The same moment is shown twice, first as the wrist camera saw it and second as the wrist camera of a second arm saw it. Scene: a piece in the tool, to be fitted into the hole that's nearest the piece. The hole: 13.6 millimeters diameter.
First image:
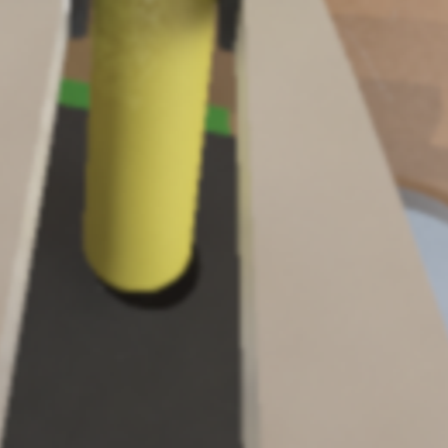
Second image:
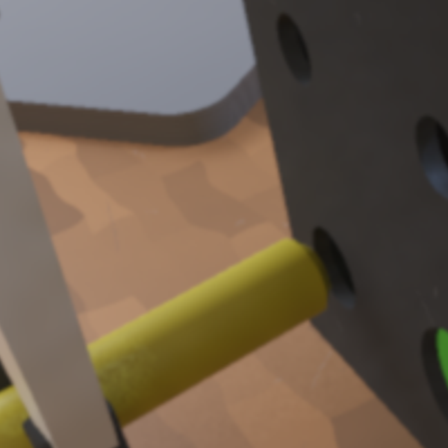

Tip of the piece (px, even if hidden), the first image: (136, 253)
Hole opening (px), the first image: (145, 257)
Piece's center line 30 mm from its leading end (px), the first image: (149, 63)
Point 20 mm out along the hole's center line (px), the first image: (179, 145)
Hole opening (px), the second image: (333, 268)
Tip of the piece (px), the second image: (313, 269)
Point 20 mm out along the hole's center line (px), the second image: (216, 319)
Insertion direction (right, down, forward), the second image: [0.86, -0.42, 0.29]
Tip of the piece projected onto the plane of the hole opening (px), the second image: (336, 259)
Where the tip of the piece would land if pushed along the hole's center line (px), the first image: (130, 274)
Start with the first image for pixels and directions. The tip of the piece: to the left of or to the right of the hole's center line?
Left
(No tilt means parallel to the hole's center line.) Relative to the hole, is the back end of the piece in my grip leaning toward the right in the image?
No
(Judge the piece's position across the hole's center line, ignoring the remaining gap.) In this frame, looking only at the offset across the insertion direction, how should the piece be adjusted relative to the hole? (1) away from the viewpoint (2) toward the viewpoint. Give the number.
1
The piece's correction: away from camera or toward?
Away from the camera.
